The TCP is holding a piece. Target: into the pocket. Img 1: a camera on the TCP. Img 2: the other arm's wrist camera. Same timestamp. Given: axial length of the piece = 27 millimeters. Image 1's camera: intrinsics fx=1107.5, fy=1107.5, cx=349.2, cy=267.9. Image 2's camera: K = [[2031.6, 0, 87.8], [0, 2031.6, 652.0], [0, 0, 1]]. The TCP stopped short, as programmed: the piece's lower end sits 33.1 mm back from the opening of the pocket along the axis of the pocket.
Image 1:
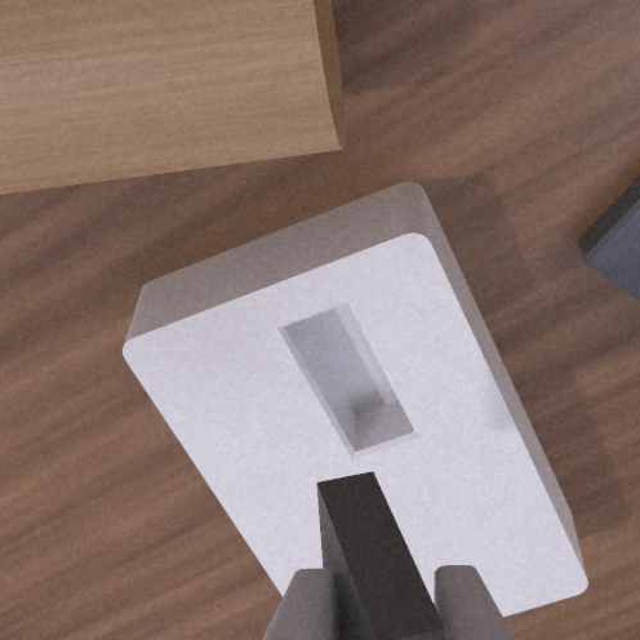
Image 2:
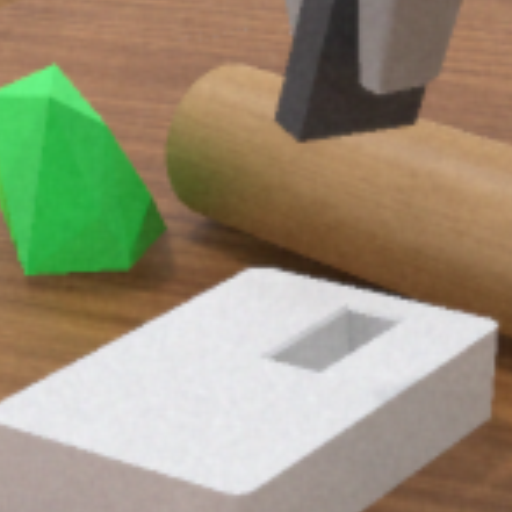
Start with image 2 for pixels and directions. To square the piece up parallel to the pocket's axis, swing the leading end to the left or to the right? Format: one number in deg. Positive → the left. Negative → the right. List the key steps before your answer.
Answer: Leading end at [344, 126]
10 mm back along its center line: [360, 63]
If it were straight, that would be at [346, 58]
The difference has a component of 14.2 px to the right
At about 6.95 px/mm, that's 14.2 / 6.95 = 2.0 mm
Its back end leans asin(2.0 / 10) = 12° that way, so its leading end points to the left
Final answer: -12
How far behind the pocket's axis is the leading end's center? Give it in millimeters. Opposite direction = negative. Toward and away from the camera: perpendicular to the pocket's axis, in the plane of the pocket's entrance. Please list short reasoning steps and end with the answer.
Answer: Image 2: leading end at [344, 126], pocket at [334, 337]
Image 1: leading end at [347, 546], pocket at [351, 383]
Let g be the gap along the axis, d the offset away from image 2's camera, and s the offset to the right in image 2
s ≈ 0.4 mm
In image 2 it looks 30.8 mm out along the axis: 0.92 g + 0.38 d = 30.8
In image 1 it looks -0.3 mm across the axis (right is positive): -0.82 d + 0.57 s = -0.3
Solving: g = 33.2 mm, d = 0.6 mm
Final answer: 0.6
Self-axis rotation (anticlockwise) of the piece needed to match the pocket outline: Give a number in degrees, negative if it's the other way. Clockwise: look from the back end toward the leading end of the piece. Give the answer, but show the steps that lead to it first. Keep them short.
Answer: Across its leading end, its midline runs from [289, 134] to [397, 118]
Matched to the pocket, that would run from [307, 146] to [379, 107]
So it's rolled about 22° clockwise
Final answer: 22
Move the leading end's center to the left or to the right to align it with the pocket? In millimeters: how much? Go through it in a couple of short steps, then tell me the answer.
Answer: Leading end at [344, 126], pocket at [334, 337]
Gap along the axis ≈ 33.1 mm
Pushed straight in, it lands at [337, 335]
Its miss has a component of 2.9 px to the right
Scale that way ≈ 6.44 px/mm
Offset = 2.9 / 6.44 = 0.5 mm
Final answer: 0.5 mm left
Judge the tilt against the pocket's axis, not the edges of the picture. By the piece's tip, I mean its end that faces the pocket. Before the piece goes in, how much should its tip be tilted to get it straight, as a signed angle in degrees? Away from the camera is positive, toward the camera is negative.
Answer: -10°
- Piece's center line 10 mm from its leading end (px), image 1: [370, 605]
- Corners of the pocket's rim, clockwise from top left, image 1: [283, 329], [347, 305], [415, 434], [355, 455]
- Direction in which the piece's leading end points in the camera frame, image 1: [-0.25, -0.43, 0.87]
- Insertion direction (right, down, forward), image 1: [0.01, -0.51, 0.86]
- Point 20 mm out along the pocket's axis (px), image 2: [338, 213]
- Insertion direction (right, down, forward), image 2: [0.03, 0.85, 0.52]
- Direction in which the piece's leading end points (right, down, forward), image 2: [-0.15, 0.73, 0.67]
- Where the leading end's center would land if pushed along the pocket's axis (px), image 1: [349, 379]
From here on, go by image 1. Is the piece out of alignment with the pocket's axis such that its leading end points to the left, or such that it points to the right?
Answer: Left
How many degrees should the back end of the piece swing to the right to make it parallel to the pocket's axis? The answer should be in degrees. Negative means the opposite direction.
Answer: -15
